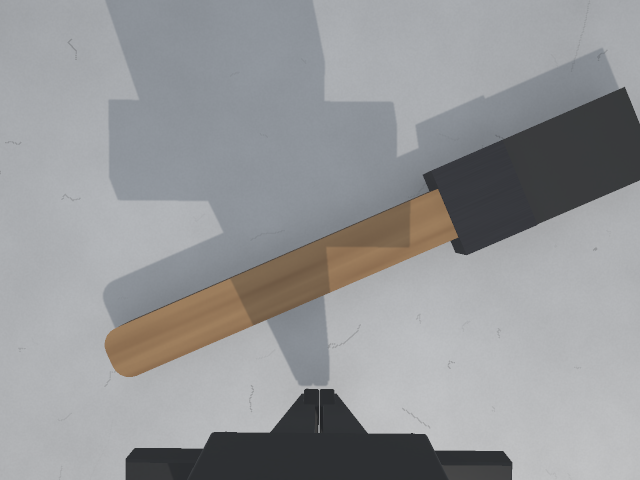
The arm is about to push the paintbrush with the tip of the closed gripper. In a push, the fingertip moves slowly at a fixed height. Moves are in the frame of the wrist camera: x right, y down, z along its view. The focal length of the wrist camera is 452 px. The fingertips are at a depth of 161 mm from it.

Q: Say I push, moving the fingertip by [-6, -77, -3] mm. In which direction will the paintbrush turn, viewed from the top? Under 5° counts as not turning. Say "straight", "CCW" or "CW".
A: CW
